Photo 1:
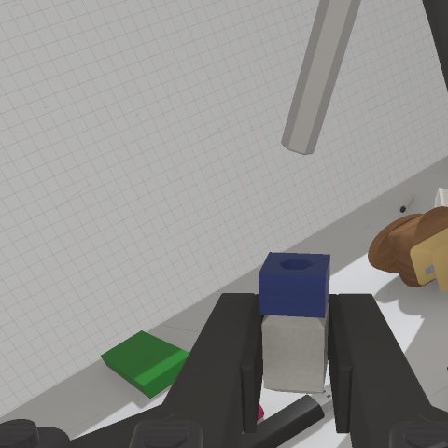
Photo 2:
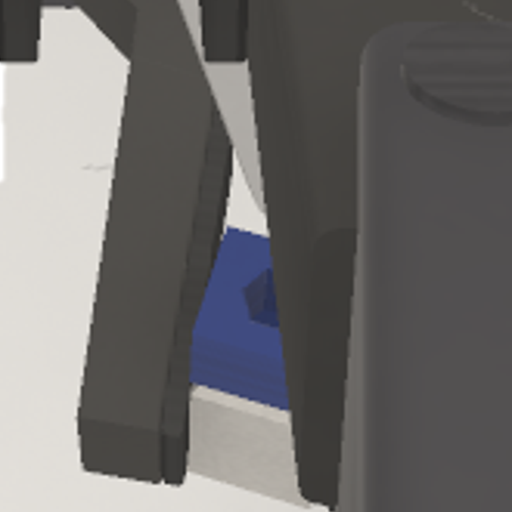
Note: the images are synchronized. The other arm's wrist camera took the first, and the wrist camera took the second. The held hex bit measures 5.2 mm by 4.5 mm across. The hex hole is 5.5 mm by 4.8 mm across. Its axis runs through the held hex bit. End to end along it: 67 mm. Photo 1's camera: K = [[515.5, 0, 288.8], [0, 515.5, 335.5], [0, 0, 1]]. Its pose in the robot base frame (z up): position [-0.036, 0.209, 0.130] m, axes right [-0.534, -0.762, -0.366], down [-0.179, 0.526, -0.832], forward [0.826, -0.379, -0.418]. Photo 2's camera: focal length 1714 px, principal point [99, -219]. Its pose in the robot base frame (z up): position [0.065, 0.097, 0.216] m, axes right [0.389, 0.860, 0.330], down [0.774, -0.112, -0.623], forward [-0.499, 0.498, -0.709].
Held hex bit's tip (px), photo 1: [296, 149]
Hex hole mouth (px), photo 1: [295, 263]
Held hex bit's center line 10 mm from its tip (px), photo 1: [317, 79]
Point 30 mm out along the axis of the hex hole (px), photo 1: [293, 57]
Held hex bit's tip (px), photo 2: [285, 188]
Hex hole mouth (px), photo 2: [277, 297]
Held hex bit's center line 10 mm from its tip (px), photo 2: [249, 89]
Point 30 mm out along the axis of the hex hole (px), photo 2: [306, 48]
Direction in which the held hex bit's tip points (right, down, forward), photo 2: [0.29, 0.78, 0.56]
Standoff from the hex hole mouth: 18 mm
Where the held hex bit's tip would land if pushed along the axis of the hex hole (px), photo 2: [270, 323]
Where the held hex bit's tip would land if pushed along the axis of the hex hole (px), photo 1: [297, 258]
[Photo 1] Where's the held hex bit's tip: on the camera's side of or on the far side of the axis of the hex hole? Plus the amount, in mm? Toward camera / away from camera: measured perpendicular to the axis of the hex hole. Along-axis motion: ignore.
2 mm to the far side
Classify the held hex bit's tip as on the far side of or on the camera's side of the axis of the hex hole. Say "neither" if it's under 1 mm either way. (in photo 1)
Far side
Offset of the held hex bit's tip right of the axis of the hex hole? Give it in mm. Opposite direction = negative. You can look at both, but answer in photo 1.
0
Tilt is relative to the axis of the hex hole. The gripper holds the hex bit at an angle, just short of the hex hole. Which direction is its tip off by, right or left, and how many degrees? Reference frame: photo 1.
Left, 17 degrees
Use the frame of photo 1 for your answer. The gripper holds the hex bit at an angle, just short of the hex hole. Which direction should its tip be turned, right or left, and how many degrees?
Right, 17 degrees
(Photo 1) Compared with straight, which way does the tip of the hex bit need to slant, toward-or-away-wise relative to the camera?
Toward the camera
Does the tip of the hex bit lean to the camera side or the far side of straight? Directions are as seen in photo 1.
It leans to the far side, by 3°.
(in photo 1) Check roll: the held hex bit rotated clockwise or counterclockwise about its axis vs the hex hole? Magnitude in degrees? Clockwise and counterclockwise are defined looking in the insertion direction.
5 deg counterclockwise
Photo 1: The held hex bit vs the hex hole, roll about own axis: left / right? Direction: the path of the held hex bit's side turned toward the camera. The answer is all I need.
Right
